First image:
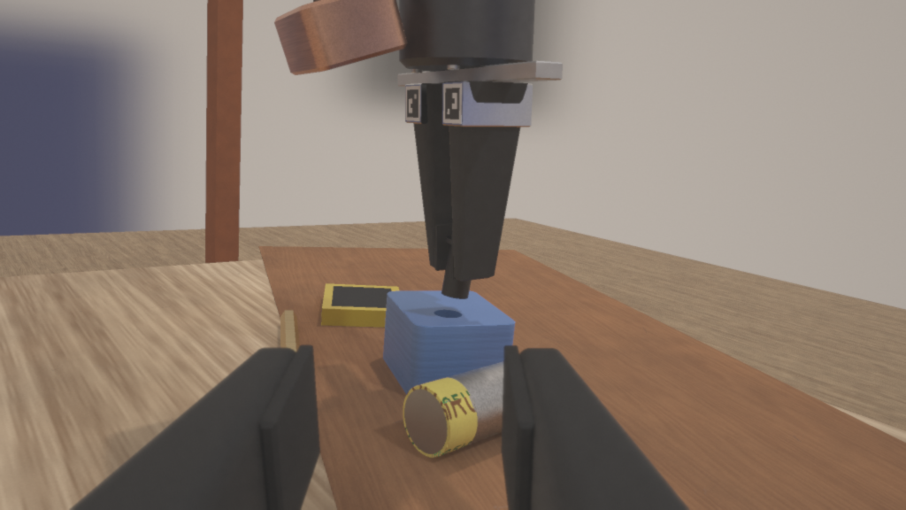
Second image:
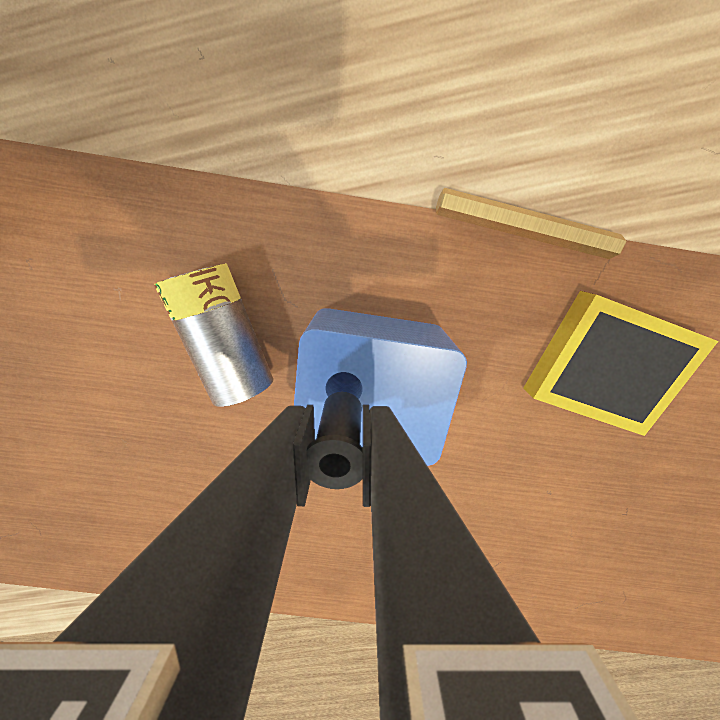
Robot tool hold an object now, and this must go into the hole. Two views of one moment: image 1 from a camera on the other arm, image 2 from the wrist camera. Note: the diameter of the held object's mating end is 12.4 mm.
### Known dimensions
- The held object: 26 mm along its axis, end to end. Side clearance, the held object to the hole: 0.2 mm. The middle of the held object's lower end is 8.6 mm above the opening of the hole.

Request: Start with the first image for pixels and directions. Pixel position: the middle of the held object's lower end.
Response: (454, 295)
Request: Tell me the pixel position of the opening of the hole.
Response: (448, 313)
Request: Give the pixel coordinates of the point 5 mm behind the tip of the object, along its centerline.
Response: (456, 284)
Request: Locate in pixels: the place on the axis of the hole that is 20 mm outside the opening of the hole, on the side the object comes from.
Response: (451, 270)
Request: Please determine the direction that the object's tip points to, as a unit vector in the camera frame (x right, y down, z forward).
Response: [-0.18, 0.97, 0.17]
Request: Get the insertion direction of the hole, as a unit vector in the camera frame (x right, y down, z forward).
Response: [-0.08, 0.98, 0.20]
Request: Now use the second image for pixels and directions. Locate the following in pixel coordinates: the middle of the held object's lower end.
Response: (342, 407)
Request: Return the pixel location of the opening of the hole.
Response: (344, 389)
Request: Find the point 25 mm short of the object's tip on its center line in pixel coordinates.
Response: (335, 463)
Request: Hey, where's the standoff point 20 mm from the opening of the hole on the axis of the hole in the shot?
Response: (339, 419)
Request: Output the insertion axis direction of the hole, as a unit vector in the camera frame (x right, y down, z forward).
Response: [0.01, -0.36, 0.93]
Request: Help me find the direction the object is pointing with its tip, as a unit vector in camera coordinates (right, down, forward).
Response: [0.03, -0.45, 0.89]
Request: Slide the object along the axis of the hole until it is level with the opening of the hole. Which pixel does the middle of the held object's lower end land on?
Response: (344, 395)
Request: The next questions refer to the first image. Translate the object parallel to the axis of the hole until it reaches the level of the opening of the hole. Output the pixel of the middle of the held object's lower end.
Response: (453, 313)
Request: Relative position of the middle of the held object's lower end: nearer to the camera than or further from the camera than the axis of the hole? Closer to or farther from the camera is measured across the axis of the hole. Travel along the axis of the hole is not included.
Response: Further
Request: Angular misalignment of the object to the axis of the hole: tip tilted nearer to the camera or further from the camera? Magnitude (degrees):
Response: Nearer, 1.8 degrees
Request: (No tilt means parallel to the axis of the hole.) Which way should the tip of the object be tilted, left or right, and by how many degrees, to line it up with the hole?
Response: Right, 5.5 degrees
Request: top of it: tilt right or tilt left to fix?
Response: left
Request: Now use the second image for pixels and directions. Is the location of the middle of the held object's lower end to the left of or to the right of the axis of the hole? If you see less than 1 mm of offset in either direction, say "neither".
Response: neither
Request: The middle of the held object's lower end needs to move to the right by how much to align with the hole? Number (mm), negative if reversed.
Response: 0
